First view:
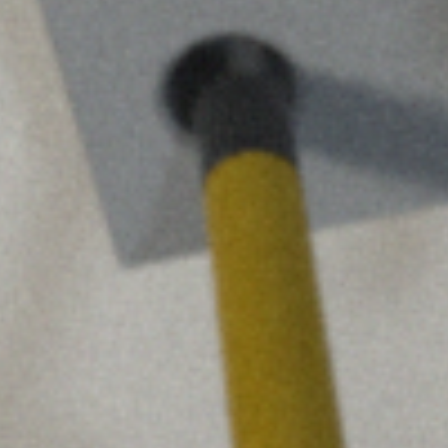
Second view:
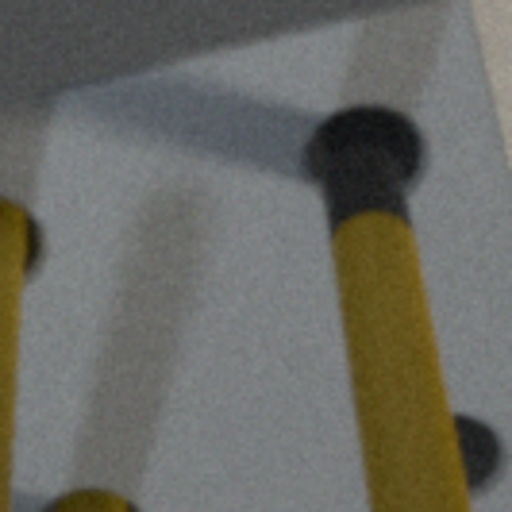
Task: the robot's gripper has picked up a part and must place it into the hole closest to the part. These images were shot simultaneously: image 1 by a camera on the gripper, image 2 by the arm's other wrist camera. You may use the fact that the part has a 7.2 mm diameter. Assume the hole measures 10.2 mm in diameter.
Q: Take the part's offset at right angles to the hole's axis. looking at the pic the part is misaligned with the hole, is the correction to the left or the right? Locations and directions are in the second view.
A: to the right
